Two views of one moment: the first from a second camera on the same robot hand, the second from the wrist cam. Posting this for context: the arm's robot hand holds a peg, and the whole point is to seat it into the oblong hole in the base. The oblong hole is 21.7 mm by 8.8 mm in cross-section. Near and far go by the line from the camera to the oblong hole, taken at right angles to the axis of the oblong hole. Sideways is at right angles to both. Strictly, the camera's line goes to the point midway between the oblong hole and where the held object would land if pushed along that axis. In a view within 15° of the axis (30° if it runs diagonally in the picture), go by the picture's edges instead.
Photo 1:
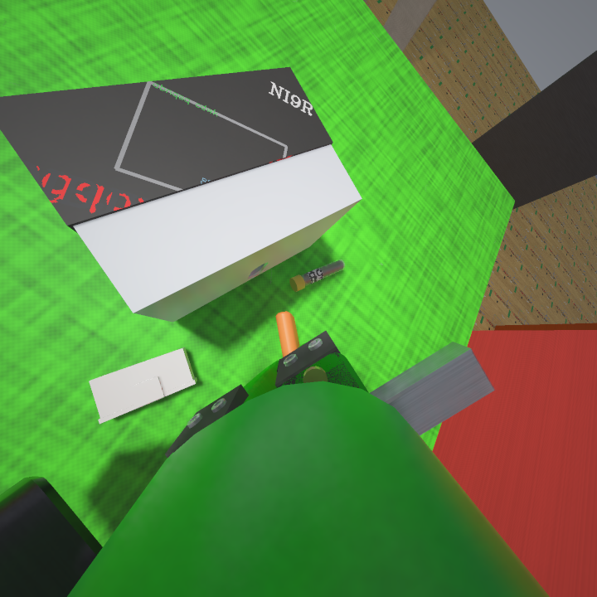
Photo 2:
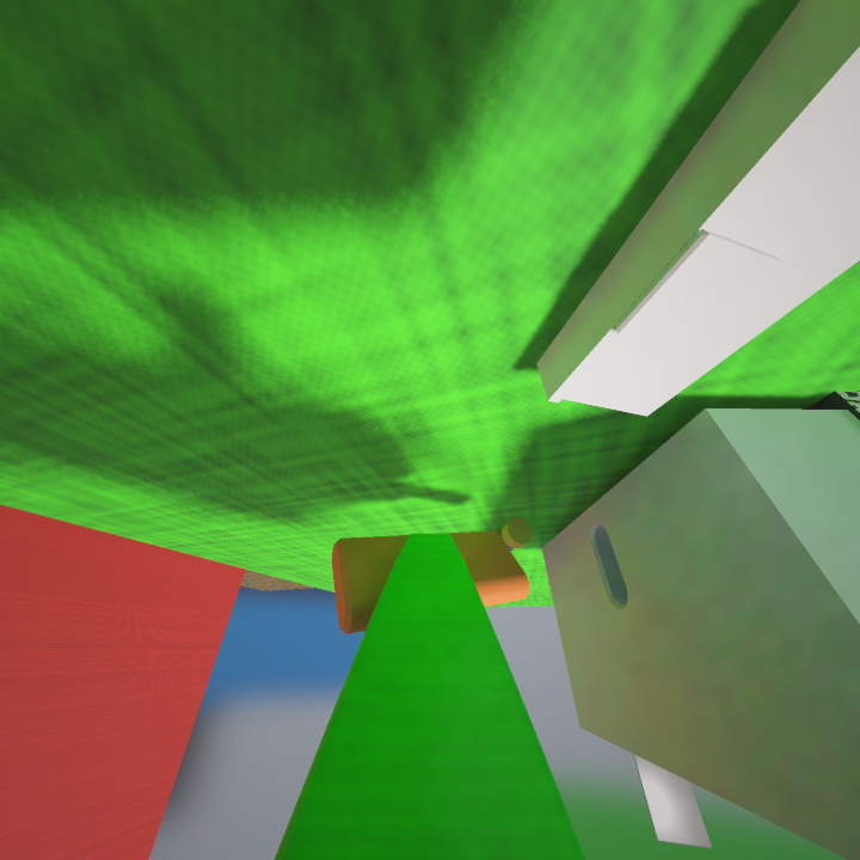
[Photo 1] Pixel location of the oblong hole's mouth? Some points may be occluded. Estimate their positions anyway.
(257, 271)
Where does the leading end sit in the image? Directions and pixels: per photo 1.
(285, 315)
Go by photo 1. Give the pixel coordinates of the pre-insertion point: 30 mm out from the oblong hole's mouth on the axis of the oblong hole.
(285, 315)
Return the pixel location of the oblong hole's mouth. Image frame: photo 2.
(606, 562)
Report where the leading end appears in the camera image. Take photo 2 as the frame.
(507, 562)
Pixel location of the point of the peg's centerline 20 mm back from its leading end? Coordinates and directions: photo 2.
(451, 568)
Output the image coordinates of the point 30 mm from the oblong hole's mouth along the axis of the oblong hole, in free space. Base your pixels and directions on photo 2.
(506, 562)
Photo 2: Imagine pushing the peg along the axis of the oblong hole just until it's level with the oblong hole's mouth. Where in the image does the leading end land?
(606, 562)
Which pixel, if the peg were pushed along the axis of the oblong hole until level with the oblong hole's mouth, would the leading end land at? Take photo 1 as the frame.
(257, 271)
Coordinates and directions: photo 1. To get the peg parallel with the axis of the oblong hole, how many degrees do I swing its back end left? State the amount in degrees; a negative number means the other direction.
-21
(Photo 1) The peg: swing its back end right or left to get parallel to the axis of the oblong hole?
right
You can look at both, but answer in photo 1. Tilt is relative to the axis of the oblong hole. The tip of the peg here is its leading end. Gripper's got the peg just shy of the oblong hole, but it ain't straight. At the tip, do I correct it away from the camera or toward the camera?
Toward
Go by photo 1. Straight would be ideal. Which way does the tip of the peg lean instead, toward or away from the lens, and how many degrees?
Away from the lens, 19°
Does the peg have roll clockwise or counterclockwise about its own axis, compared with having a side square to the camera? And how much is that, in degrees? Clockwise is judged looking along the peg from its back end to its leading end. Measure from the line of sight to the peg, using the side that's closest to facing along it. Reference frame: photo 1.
9° counterclockwise
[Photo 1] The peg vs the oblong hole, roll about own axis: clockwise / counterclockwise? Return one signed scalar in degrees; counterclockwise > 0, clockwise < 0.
+25
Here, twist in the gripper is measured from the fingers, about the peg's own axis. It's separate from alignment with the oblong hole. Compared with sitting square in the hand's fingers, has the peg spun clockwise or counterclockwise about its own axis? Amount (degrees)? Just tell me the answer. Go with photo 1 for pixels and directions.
3° clockwise
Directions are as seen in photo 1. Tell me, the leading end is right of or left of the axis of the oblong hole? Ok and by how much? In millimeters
0.0 mm
